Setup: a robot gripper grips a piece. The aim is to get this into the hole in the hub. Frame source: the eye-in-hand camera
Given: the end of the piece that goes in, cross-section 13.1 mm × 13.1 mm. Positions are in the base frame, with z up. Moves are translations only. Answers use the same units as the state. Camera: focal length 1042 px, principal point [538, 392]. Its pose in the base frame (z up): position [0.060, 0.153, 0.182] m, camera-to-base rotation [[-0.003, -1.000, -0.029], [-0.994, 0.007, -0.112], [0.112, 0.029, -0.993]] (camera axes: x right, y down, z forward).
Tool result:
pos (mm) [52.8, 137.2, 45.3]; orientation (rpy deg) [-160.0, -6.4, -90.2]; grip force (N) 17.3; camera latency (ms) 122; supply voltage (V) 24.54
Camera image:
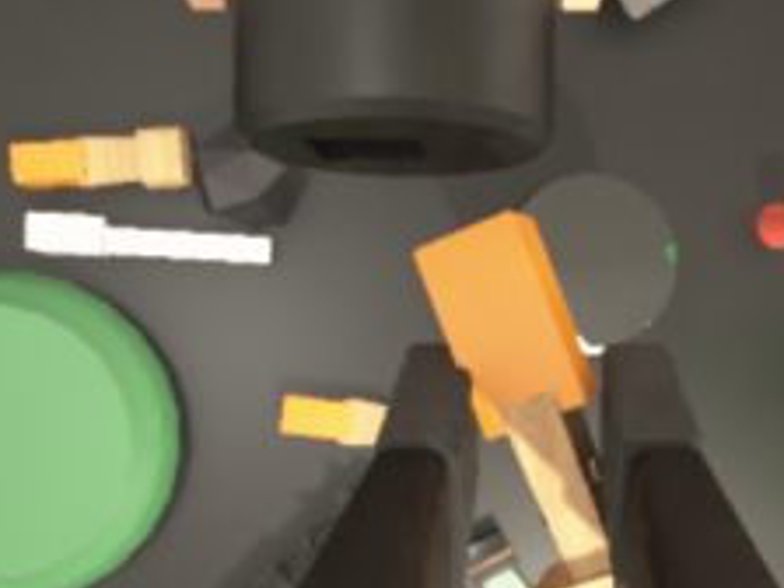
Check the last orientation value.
[-160.0, -6.4, -90.2]
